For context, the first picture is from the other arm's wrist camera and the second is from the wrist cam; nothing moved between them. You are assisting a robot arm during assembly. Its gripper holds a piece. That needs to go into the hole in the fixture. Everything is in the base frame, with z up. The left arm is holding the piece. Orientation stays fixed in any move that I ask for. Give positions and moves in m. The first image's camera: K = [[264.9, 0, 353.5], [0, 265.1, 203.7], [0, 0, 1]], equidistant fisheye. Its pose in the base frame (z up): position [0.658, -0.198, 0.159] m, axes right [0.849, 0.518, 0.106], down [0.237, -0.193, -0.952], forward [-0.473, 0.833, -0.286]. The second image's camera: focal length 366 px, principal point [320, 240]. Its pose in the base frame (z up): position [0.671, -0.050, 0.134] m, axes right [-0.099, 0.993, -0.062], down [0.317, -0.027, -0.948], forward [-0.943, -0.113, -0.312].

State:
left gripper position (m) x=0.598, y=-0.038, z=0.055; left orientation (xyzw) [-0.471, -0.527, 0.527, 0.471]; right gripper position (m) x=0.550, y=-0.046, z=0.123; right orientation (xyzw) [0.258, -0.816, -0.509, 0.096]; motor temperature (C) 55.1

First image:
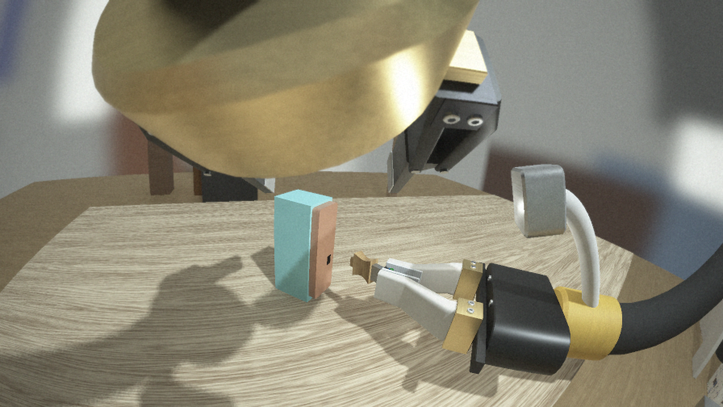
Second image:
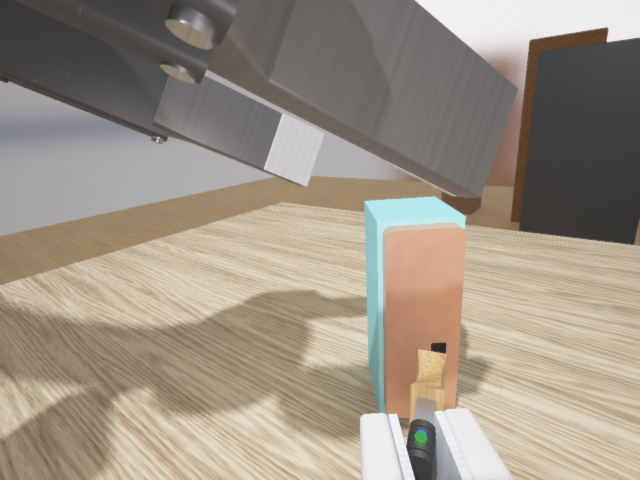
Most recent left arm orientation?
[-0.471, -0.527, 0.527, 0.471]
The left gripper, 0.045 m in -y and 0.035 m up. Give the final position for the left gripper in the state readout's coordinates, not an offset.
x=0.598, y=-0.083, z=0.090
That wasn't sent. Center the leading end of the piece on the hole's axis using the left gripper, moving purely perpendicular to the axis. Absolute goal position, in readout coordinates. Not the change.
x=0.597, y=-0.026, z=0.041
